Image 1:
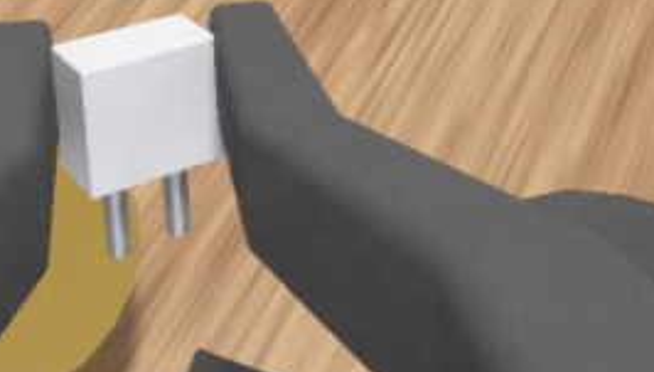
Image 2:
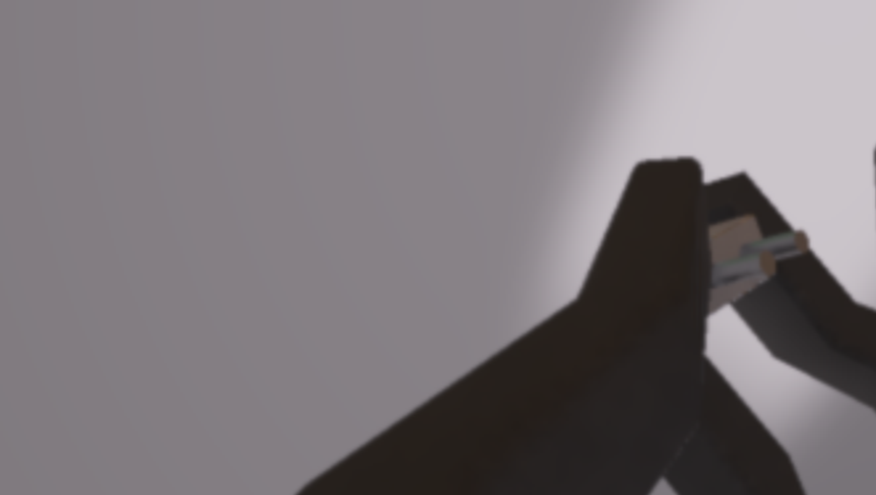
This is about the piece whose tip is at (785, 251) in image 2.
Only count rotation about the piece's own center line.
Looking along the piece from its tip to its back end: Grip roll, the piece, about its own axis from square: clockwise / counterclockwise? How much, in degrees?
24° clockwise
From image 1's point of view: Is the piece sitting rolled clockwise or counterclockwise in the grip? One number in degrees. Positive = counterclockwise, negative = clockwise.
24
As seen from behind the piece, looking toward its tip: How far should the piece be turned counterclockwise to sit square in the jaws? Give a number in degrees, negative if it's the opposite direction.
-24
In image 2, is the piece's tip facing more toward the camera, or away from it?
toward
